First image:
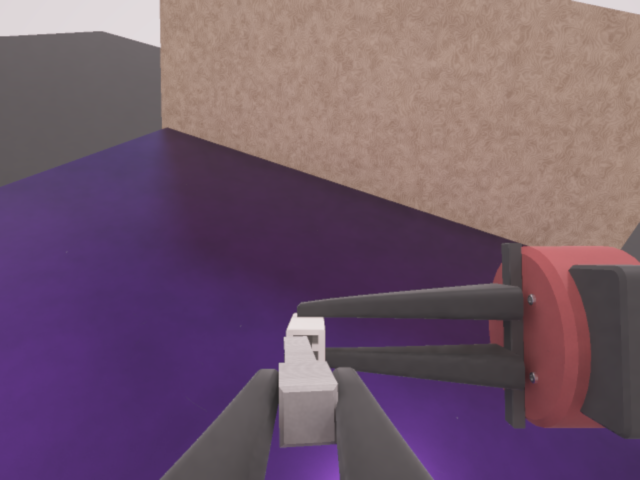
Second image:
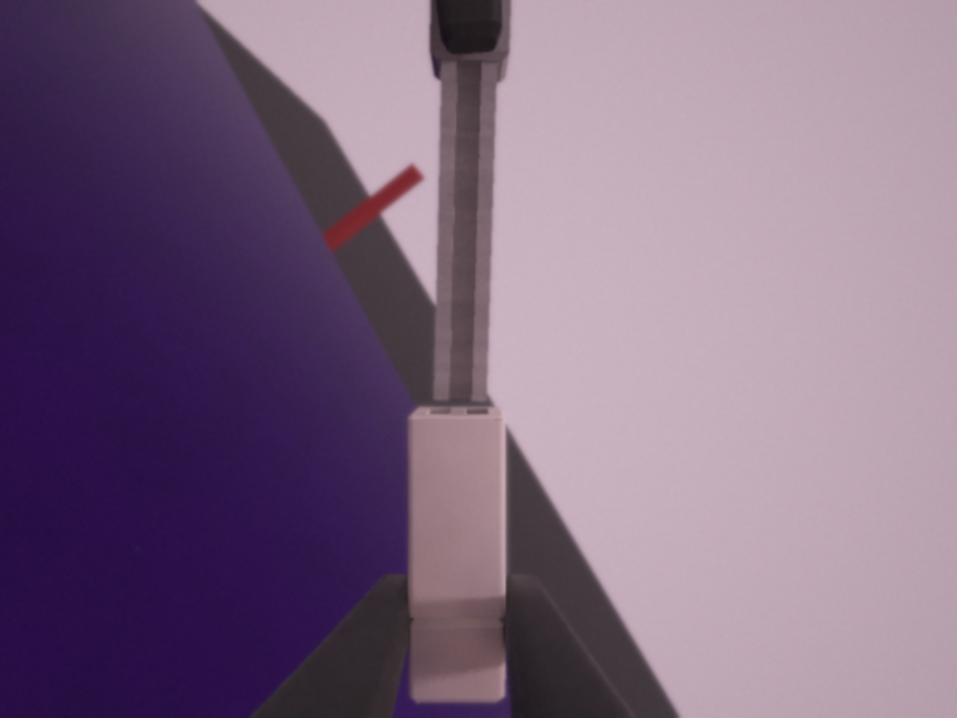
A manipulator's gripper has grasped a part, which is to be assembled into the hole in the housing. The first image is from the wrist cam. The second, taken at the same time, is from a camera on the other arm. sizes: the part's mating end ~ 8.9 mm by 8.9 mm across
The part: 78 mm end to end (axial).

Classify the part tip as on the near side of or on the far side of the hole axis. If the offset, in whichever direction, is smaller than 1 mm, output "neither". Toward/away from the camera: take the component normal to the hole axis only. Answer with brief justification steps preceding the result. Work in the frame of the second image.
The second image: leading end at [460, 396], hole at [457, 411]
The first image: leading end at [295, 347], hole at [305, 347]
Let g be the gap along the axis, d the offset away from the second image's camera, and s the offset to the right in the second image
s ≈ 0.5 mm
In the second image it looks 2.6 mm out along the axis: 0.99 g + 0.11 d = 2.6
In the first image it looks -4.0 mm across the axis (right is positive): -0.99 d - 0.15 s = -4.0
Solving: g = 2.2 mm, d = 4.0 mm
=> far side
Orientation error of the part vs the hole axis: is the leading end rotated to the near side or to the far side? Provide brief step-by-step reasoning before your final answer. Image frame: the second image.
Leading end at [460, 396]
50 mm back along its center line: [468, 96]
If it were straight, that would be at [460, 105]
The difference has a component of 10.1 px to the near side
At about 2.31 px/mm, that's 10.1 / 2.31 = 4.4 mm
Its tail end leans asin(4.4 / 50) = 5° that way, so its leading end points to the far side
=> far side
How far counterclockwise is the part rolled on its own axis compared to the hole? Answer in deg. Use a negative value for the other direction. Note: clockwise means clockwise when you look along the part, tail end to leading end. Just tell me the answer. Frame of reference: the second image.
1
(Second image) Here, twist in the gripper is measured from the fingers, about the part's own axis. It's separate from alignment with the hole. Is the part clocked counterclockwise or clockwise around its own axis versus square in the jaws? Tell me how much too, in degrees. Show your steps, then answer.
Across its leading end, its midline runs from [435, 395] to [486, 396]
Square in the fingers, that would run from [435, 395] to [486, 396]
So it's rolled about 0°
=> 0°
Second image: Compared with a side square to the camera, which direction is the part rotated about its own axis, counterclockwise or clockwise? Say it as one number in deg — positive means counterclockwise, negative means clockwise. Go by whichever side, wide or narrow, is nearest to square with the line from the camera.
-1
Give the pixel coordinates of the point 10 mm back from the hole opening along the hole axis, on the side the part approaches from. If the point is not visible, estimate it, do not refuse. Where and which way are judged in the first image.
[305, 353]
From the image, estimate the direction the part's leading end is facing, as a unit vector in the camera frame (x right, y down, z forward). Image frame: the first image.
[-0.09, 0.07, 0.99]
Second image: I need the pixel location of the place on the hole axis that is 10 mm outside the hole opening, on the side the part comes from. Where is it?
[457, 351]
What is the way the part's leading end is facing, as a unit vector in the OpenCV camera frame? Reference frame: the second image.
[-0.03, 0.99, 0.11]
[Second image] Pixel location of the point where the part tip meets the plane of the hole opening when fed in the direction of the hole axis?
[460, 408]
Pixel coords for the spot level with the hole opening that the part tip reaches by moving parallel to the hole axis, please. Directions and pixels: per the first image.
[295, 346]
